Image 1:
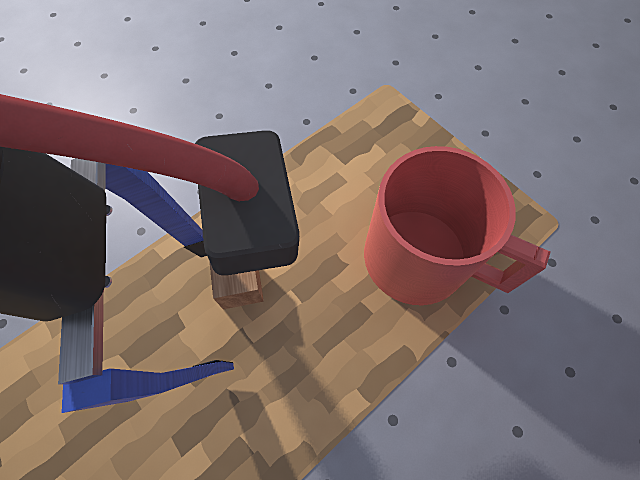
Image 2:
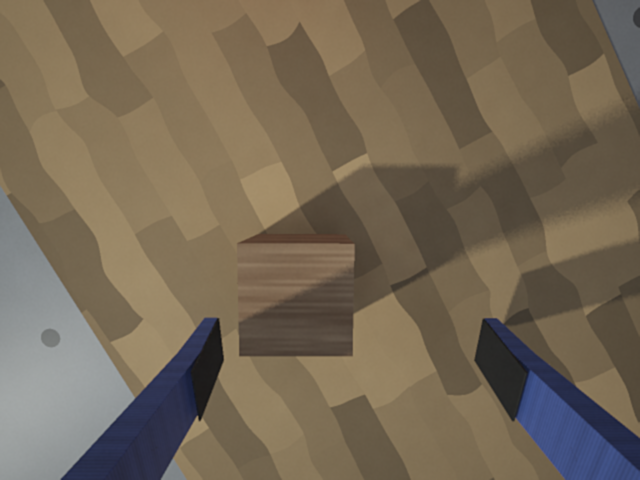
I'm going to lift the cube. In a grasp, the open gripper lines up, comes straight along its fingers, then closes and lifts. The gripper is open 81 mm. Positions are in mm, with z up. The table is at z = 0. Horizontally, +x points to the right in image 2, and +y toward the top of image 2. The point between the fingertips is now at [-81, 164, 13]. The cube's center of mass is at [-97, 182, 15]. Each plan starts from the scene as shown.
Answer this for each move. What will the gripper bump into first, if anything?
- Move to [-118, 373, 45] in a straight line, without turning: The mug
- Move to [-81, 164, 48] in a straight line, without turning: Nothing
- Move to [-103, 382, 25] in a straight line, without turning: The mug
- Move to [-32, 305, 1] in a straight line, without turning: The cube
